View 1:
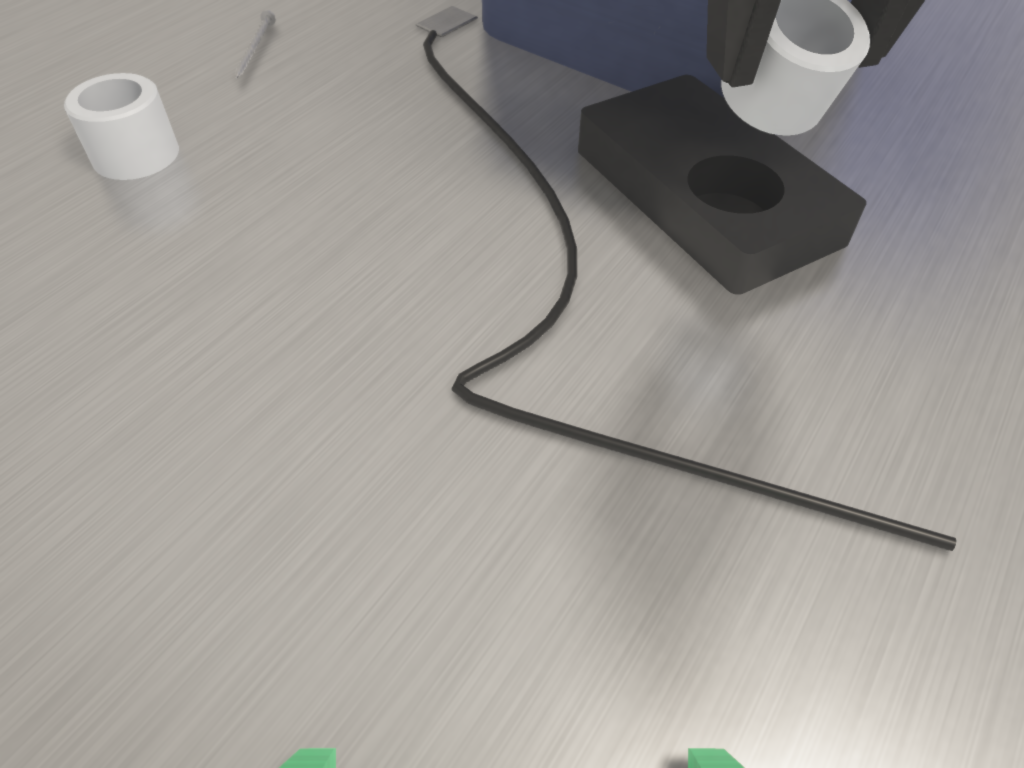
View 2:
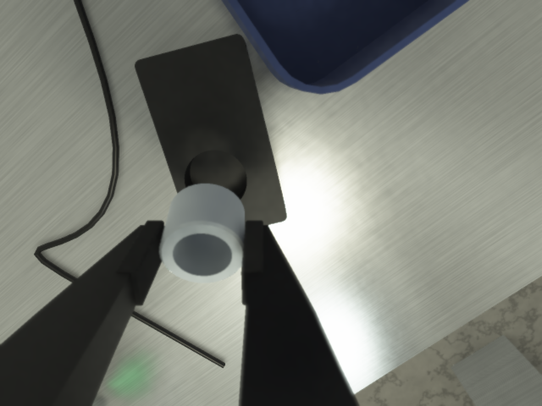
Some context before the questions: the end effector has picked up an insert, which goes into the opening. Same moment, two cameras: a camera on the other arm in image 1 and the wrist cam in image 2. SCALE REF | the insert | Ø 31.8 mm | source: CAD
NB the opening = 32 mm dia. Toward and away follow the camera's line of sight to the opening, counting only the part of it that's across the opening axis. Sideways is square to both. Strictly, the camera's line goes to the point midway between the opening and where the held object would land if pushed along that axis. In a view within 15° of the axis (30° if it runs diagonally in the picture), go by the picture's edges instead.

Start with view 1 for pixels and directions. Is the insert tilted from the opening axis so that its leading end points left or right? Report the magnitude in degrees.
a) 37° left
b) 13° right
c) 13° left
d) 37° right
c

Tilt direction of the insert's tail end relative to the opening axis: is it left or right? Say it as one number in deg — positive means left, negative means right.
-13

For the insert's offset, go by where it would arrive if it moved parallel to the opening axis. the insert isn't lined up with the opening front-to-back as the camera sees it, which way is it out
forward, toward the camera

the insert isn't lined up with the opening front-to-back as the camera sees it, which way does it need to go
back, away from the camera

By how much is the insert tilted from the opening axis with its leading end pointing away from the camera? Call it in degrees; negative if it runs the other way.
+13

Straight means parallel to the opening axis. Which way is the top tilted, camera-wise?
Toward the camera.
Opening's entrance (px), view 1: (735, 183)
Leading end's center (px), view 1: (773, 92)
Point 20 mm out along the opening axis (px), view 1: (750, 130)
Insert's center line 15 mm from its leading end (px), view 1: (797, 52)
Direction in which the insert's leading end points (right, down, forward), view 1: [-0.13, 0.39, 0.91]
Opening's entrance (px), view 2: (215, 181)
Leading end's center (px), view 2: (207, 214)
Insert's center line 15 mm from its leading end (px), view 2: (204, 237)
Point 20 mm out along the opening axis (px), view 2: (210, 192)
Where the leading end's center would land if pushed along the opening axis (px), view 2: (217, 191)
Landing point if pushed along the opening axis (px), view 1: (744, 192)

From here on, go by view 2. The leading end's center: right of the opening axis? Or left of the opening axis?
Right

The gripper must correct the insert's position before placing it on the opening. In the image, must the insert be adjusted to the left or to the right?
To the left

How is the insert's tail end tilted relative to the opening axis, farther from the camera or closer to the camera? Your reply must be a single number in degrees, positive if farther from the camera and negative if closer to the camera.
+15

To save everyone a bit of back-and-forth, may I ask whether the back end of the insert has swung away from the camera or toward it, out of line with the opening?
Away
